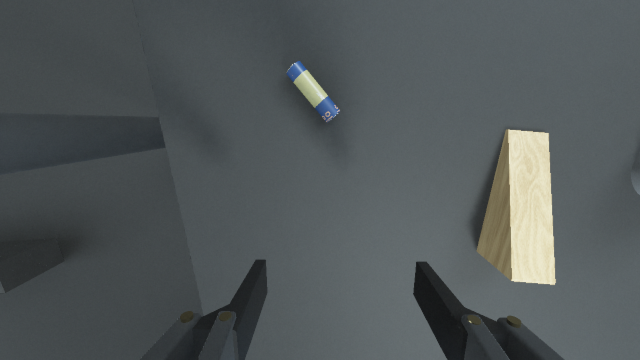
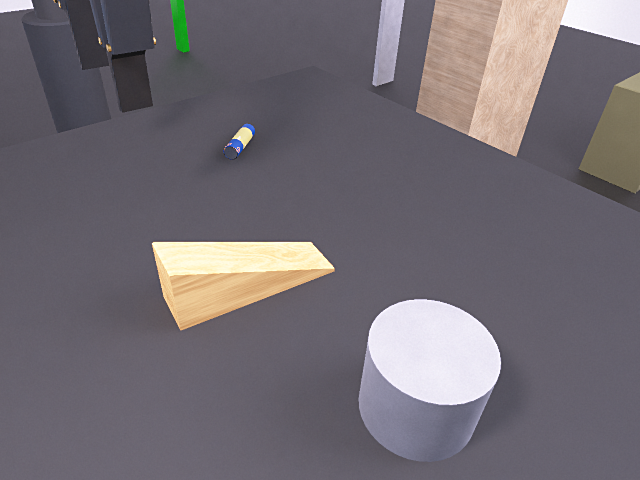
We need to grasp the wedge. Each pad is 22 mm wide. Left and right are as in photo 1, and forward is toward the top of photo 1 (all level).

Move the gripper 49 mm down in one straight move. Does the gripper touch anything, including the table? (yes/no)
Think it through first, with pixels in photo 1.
Path of the gripper's tip: [340, 277] to [336, 238]
Height above the table: 91 mm to 42 mm
Nothing is in the way.
Answer: no

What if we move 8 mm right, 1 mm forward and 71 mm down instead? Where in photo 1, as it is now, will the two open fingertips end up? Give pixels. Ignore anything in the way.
[294, 225] and [394, 226]

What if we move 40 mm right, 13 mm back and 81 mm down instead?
[332, 235] and [427, 236]

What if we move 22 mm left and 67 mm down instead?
[258, 228] and [360, 229]
